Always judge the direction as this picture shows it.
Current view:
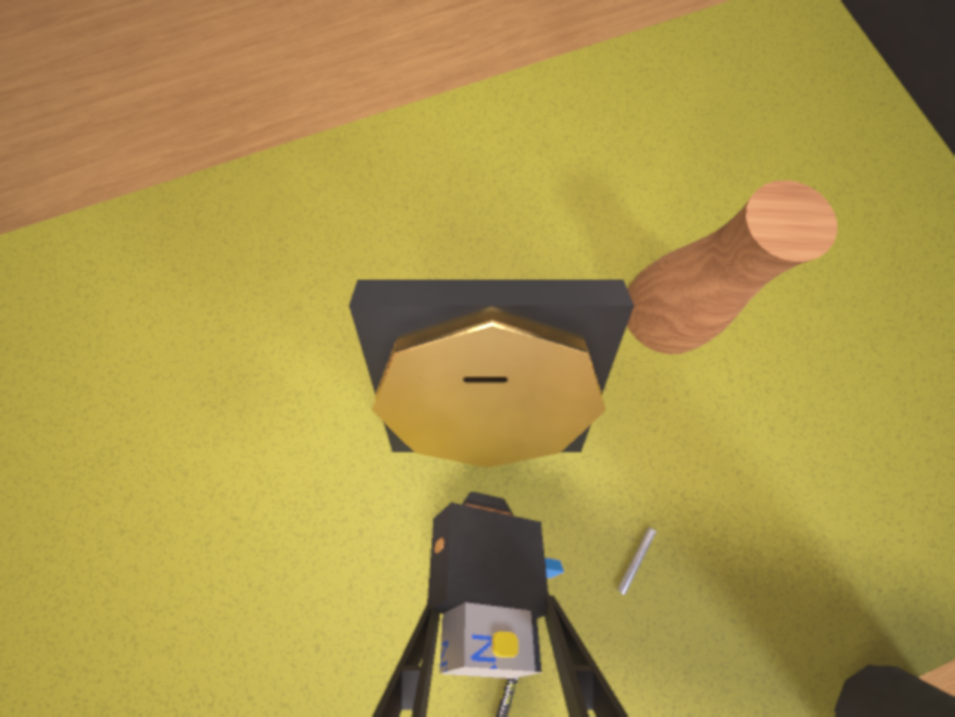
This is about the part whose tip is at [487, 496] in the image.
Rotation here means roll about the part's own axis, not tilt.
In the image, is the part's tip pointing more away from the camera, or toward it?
away
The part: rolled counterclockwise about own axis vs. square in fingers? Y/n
no
